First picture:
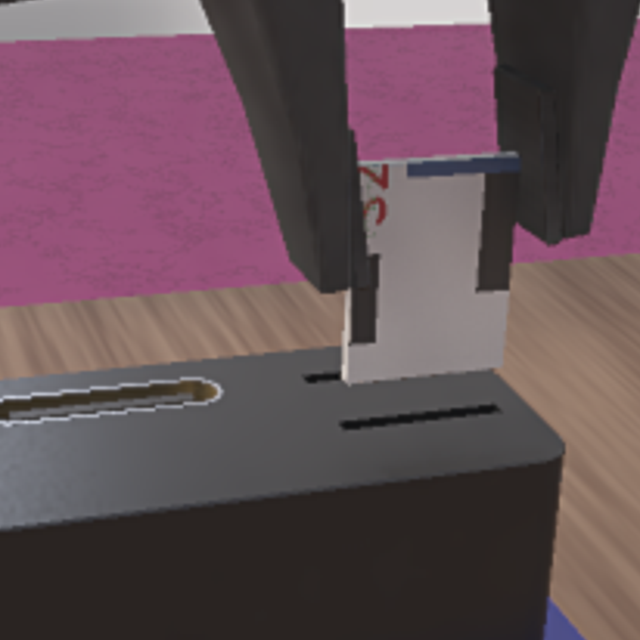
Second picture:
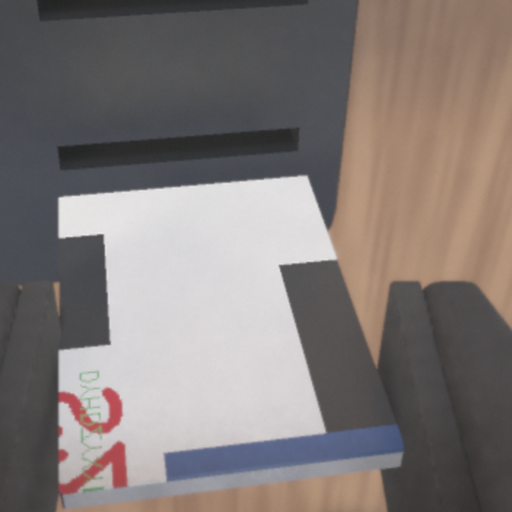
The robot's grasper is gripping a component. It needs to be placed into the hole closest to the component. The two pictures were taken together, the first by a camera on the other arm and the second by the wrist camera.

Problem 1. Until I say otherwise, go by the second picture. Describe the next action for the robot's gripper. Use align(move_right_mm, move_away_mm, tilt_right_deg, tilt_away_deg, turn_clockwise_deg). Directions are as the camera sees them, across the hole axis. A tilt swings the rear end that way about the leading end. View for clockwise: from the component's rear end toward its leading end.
align(0.3, -0.2, 0, 0, 0)
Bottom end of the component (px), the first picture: [422, 373]
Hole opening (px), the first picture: [421, 417]
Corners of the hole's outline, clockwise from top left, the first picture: [337, 421], [495, 403], [503, 412], [344, 430]
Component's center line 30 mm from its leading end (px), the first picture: [436, 172]
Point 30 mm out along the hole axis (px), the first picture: [434, 221]
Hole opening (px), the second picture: [180, 148]
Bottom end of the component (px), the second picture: [185, 193]
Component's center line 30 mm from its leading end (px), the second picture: [232, 455]
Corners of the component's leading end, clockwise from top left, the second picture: [59, 196], [306, 174], [305, 191], [61, 213]
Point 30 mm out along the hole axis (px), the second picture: [221, 374]
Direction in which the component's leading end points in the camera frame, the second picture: [-0.14, -0.61, 0.78]
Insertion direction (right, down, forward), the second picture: [-0.14, -0.61, 0.78]
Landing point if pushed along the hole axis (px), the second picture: [177, 151]
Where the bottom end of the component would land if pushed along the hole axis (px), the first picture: [420, 418]
